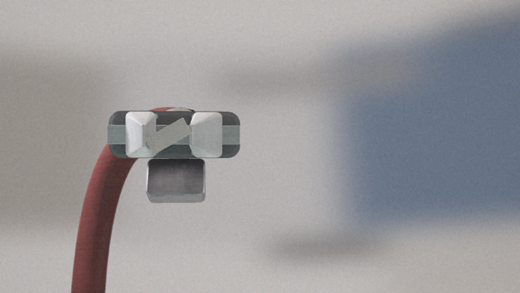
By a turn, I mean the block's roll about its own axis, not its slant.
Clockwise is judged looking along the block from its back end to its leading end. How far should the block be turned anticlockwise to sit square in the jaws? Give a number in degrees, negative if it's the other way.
30
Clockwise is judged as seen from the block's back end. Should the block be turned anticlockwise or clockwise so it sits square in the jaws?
anticlockwise
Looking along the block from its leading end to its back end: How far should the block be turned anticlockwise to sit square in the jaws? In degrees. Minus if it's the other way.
-30
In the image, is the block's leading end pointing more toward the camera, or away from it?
toward
